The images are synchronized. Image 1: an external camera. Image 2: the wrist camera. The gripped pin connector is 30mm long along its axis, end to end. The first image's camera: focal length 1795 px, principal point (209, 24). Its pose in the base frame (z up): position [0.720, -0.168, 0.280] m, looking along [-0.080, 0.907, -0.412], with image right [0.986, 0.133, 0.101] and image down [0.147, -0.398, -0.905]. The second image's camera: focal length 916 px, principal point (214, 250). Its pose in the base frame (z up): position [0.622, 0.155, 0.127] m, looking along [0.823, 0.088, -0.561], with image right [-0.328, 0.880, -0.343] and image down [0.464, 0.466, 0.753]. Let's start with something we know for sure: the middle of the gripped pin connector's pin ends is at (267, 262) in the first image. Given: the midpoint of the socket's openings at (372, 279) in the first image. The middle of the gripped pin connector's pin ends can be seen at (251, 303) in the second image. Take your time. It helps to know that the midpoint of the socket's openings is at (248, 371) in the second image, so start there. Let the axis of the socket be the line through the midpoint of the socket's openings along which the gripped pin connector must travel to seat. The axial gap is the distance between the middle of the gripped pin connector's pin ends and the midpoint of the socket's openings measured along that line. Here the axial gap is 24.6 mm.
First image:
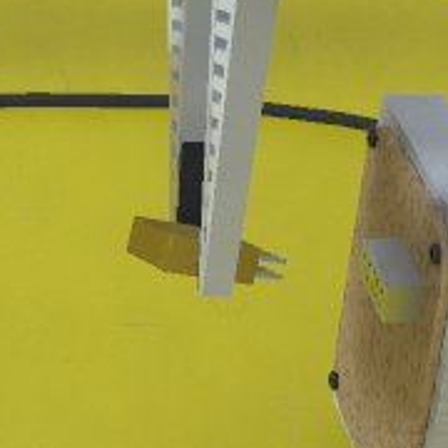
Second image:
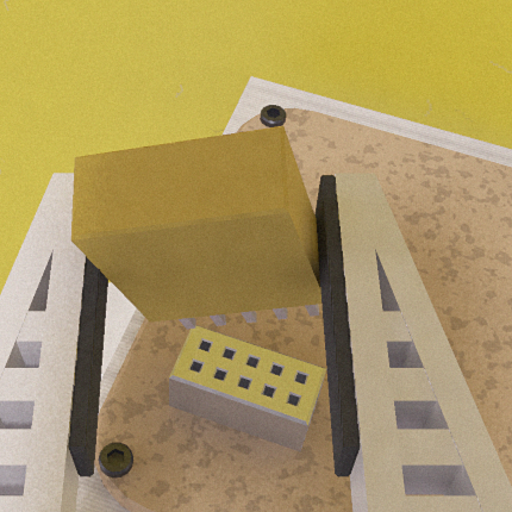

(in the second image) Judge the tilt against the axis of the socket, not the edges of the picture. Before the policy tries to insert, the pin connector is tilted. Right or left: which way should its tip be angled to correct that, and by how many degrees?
Left, 14 degrees

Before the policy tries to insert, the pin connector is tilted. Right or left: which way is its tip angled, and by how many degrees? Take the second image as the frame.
Right, 14 degrees

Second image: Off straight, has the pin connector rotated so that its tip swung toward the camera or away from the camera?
Away from the camera

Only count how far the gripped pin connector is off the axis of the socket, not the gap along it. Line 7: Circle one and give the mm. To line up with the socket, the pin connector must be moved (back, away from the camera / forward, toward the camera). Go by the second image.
Back, away from the camera, 5 mm

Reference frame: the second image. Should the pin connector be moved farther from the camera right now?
Yes

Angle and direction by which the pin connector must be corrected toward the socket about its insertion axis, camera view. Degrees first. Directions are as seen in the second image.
20° clockwise

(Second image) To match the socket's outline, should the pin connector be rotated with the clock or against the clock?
with

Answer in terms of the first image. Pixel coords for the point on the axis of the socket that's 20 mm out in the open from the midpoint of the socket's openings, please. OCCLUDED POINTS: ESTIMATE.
(285, 281)

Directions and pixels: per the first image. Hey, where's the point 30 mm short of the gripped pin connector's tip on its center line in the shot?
(148, 243)

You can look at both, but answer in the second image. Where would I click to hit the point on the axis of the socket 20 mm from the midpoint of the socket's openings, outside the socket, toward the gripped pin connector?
(259, 291)

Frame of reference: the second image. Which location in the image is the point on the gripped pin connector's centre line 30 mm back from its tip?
(175, 182)

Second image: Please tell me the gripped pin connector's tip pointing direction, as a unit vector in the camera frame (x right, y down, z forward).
[0.24, 0.39, 0.89]

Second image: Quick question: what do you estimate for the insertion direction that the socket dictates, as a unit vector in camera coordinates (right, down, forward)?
[-0.04, 0.59, 0.81]

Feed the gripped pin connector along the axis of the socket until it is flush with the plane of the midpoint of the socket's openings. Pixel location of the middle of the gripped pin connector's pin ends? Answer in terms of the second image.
(238, 402)

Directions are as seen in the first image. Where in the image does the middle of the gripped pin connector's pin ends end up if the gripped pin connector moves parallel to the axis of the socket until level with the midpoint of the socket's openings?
(374, 260)
